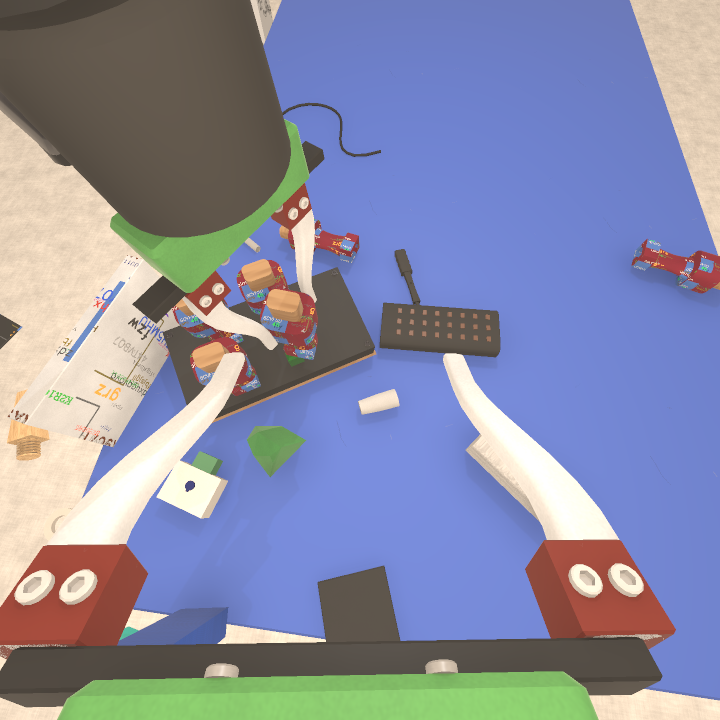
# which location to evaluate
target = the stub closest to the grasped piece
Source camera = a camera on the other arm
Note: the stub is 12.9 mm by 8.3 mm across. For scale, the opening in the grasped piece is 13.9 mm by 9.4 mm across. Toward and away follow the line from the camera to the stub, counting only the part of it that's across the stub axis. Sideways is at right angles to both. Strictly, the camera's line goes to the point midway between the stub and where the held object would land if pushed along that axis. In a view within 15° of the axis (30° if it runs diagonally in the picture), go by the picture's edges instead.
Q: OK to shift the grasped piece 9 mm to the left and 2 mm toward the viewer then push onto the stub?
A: No. Tilt the grasped piece's tail end 2° toward the viewer, pivoting on its leading end. Turn it 35° anticlockwise, as seen from its tail end. Then make that move, and push it straight on.
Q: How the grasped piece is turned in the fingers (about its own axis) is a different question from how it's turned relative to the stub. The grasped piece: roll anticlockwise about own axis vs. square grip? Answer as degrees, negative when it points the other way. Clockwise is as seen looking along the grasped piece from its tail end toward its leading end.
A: 27
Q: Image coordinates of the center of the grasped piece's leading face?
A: (302, 347)
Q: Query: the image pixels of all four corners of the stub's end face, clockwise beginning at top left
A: (287, 353), (297, 349), (299, 353), (289, 357)
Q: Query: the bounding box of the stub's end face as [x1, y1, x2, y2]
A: [287, 349, 299, 357]
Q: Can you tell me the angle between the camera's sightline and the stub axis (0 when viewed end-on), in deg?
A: 18°
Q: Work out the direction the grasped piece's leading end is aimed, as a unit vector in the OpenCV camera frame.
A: [-0.02, 0.28, 0.96]
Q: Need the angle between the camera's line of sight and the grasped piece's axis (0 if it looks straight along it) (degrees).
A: 21°
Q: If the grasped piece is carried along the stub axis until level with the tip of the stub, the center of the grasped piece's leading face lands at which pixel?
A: (302, 347)
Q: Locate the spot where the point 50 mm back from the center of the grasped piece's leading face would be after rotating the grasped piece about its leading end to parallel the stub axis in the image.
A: (294, 325)
